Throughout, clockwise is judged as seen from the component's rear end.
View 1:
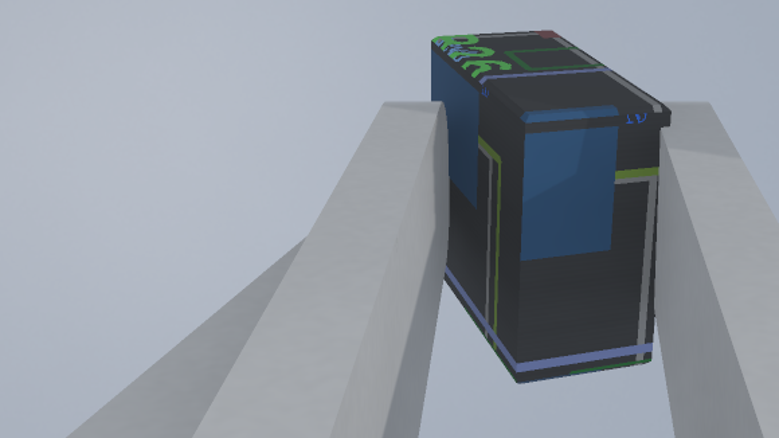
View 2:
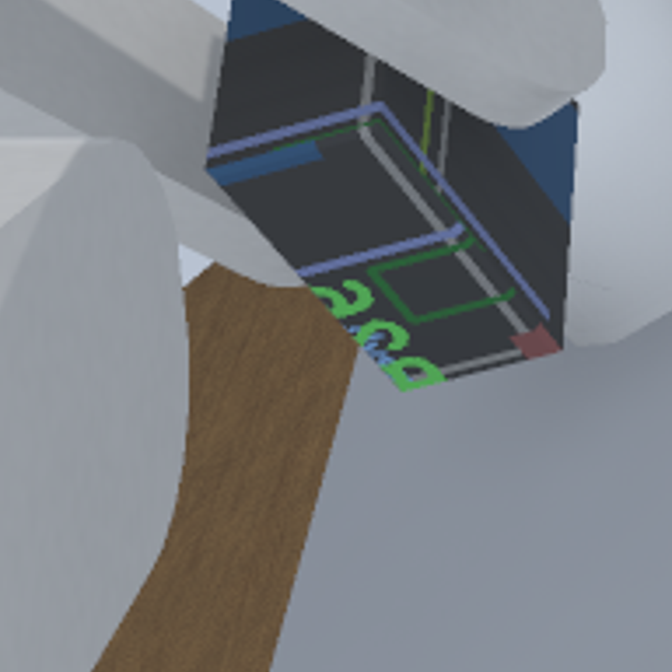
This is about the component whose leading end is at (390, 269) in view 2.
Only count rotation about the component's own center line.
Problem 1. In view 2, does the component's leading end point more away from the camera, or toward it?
toward
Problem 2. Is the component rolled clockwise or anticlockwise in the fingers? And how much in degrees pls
21° anticlockwise
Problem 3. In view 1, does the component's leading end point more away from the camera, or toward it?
away
